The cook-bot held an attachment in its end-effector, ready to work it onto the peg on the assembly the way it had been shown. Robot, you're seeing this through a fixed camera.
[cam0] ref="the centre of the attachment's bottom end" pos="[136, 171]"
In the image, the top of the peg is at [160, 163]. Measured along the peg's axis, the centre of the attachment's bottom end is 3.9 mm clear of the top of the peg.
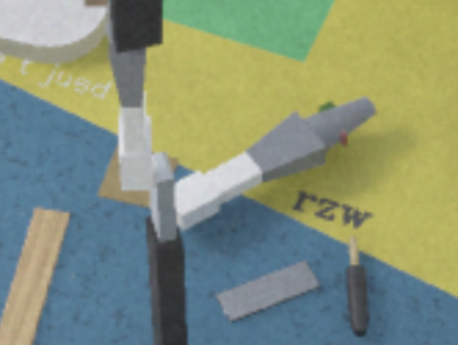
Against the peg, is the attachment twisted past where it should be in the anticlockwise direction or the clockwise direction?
clockwise
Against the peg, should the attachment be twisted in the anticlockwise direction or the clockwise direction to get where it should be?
anticlockwise
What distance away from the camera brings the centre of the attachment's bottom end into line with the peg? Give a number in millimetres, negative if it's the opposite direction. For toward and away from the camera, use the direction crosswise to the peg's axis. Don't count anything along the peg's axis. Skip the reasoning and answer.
+6.2
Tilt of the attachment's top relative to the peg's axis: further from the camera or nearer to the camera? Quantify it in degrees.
Nearer, 1°
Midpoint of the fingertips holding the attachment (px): [128, 12]
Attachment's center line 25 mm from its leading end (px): [134, 127]
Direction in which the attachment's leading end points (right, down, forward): [0.00, 0.43, 0.90]
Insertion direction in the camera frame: [0.01, 0.44, 0.90]
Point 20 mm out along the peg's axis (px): [159, 128]
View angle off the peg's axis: 39°
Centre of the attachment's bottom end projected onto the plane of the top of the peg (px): [137, 178]
